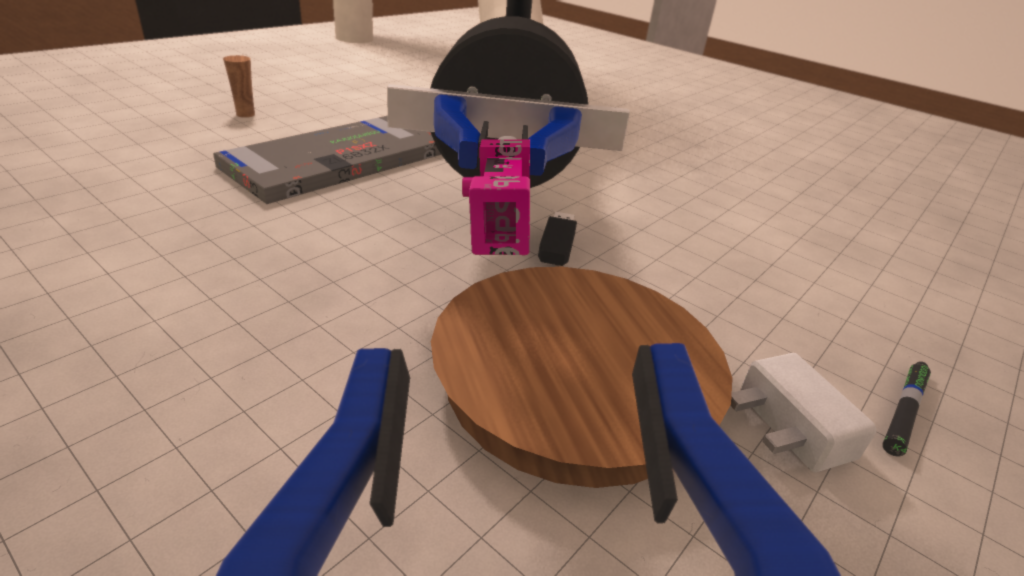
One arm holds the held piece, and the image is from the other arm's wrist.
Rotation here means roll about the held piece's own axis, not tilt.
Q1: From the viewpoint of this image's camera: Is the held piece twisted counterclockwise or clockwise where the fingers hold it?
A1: Counterclockwise
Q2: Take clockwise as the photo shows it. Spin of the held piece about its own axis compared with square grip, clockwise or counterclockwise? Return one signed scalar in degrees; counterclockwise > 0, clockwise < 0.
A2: 5.9
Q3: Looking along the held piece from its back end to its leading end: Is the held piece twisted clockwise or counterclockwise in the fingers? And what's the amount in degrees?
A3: Clockwise, 5.9°
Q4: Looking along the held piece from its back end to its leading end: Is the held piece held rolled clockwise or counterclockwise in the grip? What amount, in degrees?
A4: Clockwise, 5.9°
